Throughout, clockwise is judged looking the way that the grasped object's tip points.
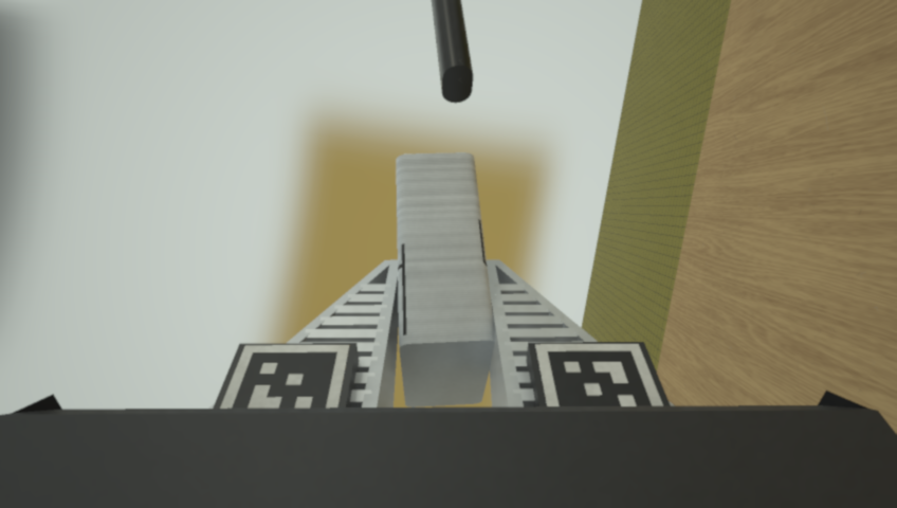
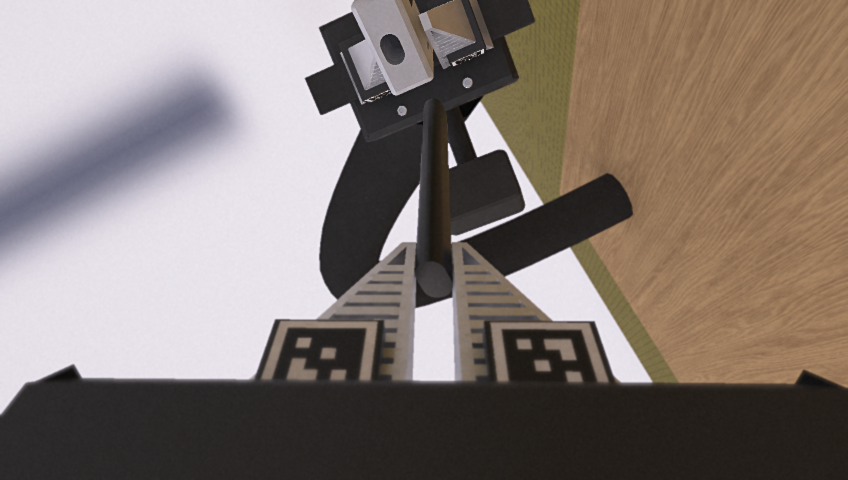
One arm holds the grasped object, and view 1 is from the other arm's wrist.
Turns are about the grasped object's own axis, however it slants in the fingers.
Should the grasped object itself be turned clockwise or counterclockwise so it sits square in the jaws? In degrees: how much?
Clockwise, 24°
